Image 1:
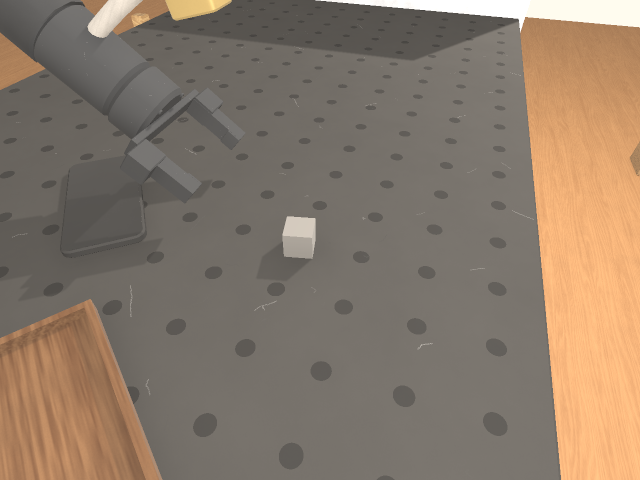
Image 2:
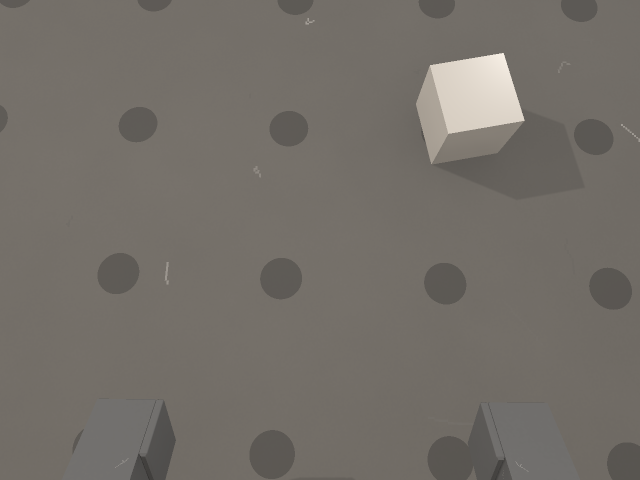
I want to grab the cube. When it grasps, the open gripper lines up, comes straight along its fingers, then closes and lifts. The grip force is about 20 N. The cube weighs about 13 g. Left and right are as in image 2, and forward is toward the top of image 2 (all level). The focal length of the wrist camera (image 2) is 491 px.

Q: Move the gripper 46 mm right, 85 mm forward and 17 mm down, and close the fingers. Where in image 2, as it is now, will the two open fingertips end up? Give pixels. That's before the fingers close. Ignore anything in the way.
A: (349, 132) and (581, 133)

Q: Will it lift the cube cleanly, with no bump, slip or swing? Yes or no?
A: Yes

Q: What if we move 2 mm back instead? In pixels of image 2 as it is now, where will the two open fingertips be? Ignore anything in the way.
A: (170, 429) and (473, 431)

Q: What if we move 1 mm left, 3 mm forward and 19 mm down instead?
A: (188, 398) and (448, 401)

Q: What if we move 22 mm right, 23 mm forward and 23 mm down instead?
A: (270, 329) and (516, 331)

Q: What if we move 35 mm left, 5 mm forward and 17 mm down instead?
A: (66, 393) and (329, 395)
